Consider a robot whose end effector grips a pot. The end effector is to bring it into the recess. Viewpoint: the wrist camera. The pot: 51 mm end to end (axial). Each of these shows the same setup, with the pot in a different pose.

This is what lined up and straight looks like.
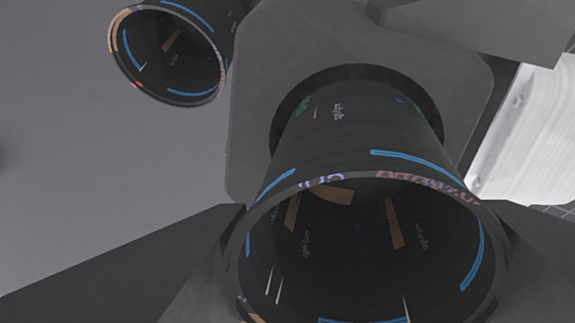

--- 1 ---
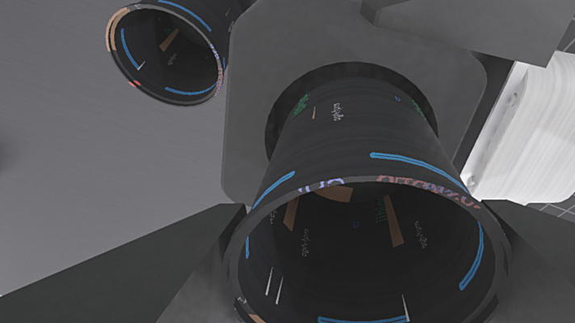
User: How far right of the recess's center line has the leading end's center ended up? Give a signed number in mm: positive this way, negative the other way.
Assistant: 1.2

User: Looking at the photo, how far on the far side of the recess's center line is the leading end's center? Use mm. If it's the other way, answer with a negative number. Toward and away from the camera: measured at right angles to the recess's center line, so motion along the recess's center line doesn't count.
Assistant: -0.6
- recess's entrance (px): (351, 146)
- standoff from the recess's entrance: 1.5 mm

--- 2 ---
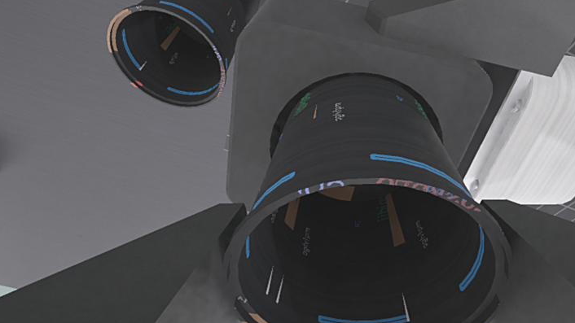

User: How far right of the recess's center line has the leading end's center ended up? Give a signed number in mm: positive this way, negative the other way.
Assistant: 0.4

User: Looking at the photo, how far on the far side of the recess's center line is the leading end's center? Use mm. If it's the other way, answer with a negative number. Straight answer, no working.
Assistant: -3.4
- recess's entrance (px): (355, 154)
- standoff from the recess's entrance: 0.3 mm

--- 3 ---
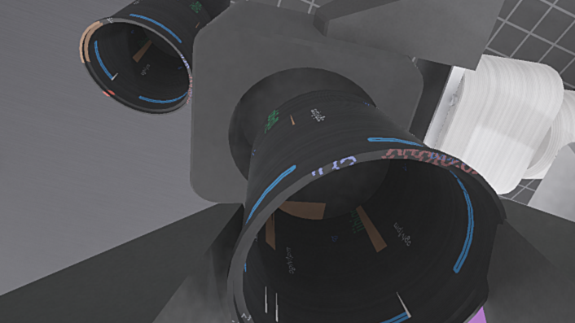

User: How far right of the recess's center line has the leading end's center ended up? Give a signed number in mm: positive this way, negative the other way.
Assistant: 5.4

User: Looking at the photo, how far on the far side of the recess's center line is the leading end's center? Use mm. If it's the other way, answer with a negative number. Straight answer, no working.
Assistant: -1.9
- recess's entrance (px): (307, 143)
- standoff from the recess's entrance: 13.6 mm

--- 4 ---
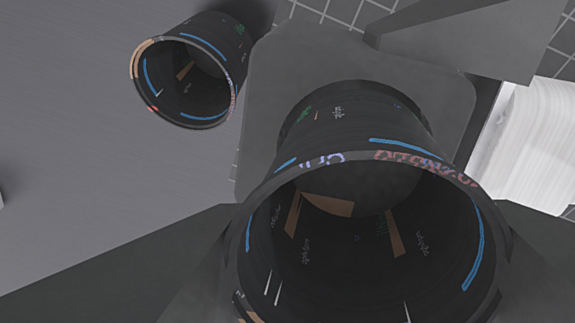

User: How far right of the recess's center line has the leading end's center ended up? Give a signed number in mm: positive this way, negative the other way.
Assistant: 0.3

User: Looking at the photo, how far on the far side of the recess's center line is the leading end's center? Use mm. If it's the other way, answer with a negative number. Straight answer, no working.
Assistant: -4.0
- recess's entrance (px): (355, 157)
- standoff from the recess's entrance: 9.4 mm

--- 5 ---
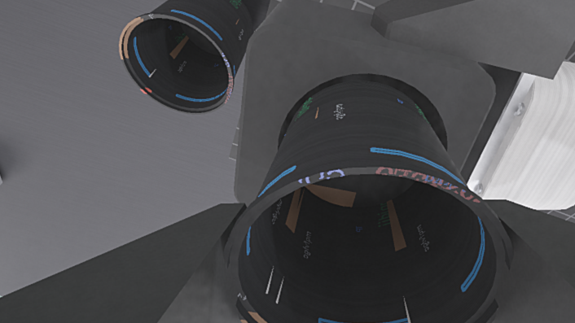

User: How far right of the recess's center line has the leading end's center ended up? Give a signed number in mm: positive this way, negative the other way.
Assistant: -1.0

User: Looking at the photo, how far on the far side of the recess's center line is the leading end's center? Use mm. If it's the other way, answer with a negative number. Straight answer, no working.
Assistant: -3.1
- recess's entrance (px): (362, 155)
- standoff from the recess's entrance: 2.3 mm

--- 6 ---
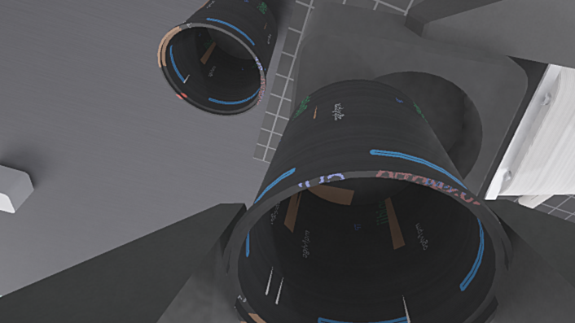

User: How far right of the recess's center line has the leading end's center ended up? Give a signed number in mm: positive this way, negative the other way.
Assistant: -14.0

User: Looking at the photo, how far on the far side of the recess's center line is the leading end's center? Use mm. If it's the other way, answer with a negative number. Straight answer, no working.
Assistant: -9.0
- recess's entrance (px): (402, 147)
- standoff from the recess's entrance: 10.9 mm

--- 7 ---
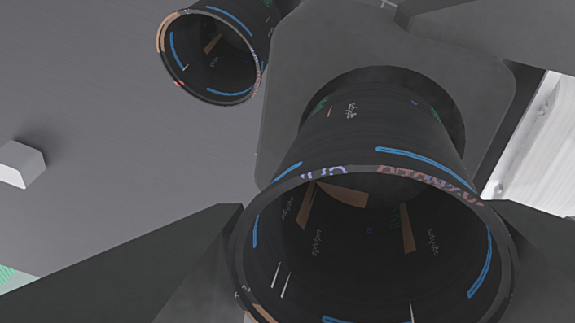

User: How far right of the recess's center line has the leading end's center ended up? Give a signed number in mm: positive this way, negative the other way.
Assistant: -2.1

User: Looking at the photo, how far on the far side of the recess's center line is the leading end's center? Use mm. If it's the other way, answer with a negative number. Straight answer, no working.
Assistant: -1.5
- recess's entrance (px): (379, 147)
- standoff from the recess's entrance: 5.5 mm
